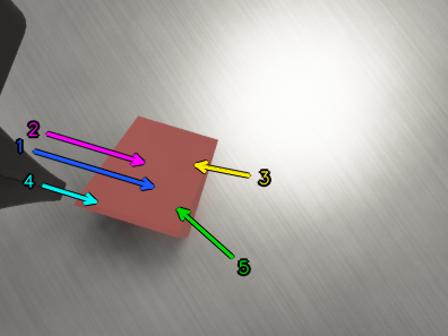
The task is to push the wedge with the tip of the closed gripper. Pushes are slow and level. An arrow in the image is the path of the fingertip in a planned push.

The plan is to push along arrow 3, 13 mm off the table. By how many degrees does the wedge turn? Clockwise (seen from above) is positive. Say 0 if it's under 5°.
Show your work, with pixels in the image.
The push goes from (248, 175) to (196, 165).
In the image, it goes mostly left.
The center of mass is at (153, 186).
The push's line passes above the center of mass.
Pushing left, above the center of mass, turns it counterclockwise.
Answer: -16
